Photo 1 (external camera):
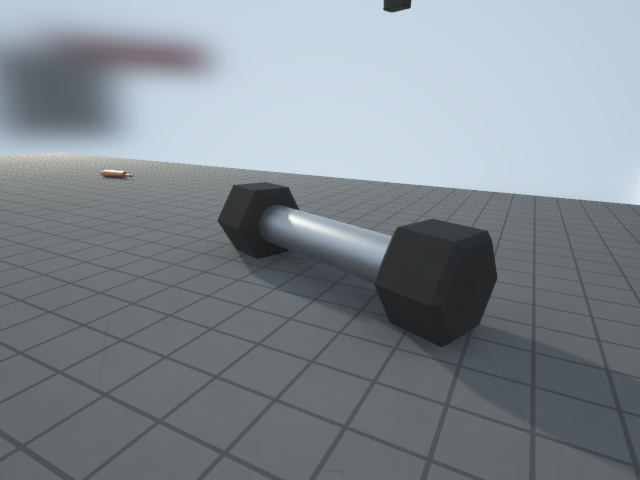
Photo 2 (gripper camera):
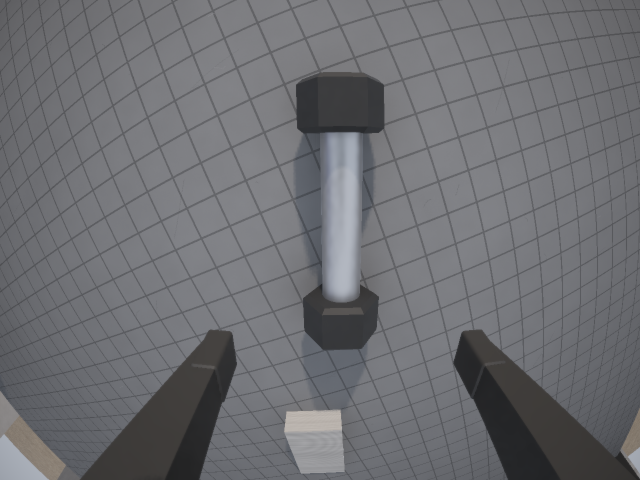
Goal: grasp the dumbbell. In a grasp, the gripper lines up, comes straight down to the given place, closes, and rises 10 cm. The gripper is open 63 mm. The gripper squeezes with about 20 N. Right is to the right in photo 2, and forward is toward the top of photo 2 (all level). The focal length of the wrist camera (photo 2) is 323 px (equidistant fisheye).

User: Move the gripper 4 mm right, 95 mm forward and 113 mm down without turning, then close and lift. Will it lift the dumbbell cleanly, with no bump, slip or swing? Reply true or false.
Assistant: false
